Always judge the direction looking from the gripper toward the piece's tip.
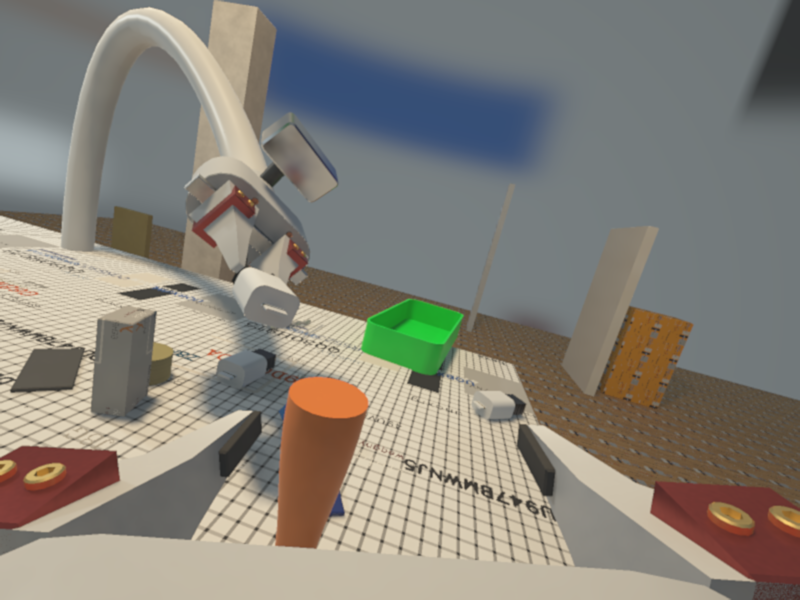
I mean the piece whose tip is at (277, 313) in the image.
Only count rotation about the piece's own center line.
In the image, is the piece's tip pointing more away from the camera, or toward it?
Toward

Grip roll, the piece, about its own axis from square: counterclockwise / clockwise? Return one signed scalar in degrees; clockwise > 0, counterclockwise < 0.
18

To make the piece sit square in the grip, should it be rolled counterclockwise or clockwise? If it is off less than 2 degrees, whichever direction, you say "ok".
Counterclockwise
